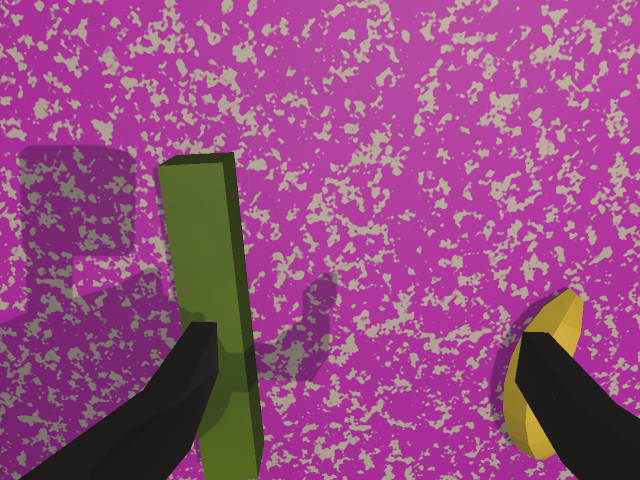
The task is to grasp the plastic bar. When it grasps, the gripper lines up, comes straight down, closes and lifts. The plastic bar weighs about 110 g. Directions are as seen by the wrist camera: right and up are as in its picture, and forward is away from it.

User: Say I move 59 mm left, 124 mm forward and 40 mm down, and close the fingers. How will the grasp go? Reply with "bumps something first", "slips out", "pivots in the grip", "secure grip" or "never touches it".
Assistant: never touches it
